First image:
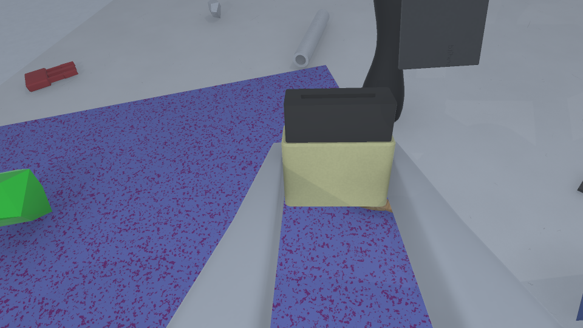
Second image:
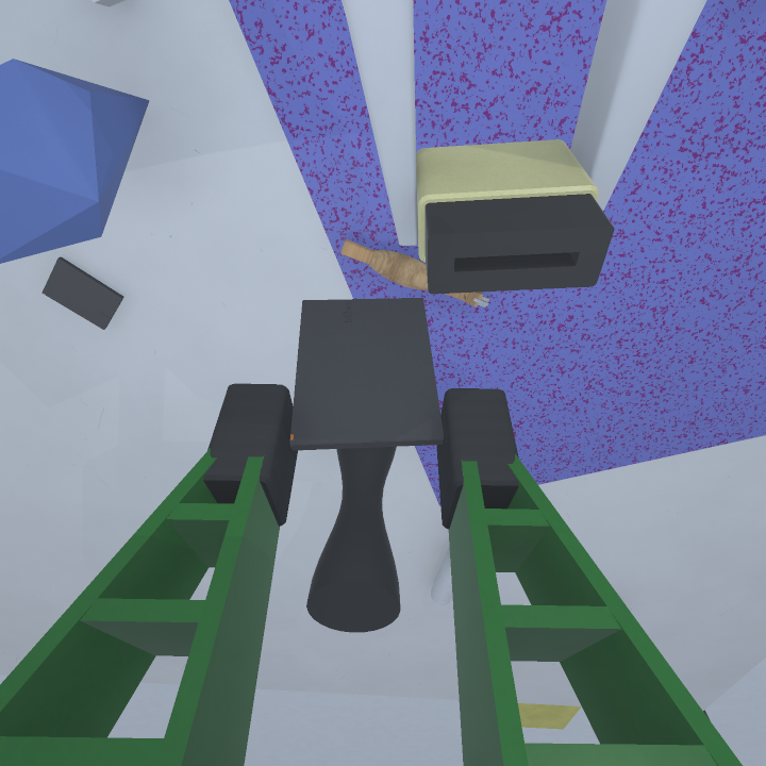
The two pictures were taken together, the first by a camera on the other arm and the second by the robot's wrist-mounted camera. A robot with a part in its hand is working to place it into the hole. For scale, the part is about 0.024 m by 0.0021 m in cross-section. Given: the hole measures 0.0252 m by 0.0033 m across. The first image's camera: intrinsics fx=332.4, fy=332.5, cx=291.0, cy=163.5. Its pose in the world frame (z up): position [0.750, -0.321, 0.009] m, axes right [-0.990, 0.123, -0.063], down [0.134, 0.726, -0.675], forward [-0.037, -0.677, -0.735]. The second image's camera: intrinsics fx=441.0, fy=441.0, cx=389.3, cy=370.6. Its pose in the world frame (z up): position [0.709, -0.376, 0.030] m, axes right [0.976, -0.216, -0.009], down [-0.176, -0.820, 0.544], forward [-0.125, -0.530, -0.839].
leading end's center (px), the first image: (437, 66)
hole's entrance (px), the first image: (338, 96)
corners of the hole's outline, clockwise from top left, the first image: (301, 94), (375, 93), (377, 97), (300, 98)
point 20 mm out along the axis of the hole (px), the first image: (341, 33)
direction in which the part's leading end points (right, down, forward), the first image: [0.09, 0.89, 0.45]
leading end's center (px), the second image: (363, 302)
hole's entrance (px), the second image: (515, 262)
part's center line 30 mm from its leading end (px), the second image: (367, 433)
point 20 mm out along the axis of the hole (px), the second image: (536, 325)
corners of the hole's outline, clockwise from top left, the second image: (454, 258), (579, 252), (575, 266), (454, 271)
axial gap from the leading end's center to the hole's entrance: 8.5 mm
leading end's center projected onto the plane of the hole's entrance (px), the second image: (365, 277)
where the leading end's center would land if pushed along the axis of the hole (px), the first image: (432, 91)
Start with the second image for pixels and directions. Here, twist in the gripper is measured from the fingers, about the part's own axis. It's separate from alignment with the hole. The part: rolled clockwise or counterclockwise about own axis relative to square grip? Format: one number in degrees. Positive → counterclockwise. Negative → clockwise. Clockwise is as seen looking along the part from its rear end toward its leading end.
0
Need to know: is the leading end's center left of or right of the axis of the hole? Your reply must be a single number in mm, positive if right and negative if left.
-31.4
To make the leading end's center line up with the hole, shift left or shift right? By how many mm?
right, 31.4 mm
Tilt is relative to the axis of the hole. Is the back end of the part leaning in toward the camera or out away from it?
away
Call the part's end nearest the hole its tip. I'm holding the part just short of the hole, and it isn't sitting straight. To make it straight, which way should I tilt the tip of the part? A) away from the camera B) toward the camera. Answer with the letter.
A
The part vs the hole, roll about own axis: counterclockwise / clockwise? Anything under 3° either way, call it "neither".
clockwise
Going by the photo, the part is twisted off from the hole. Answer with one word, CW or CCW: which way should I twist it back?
CCW
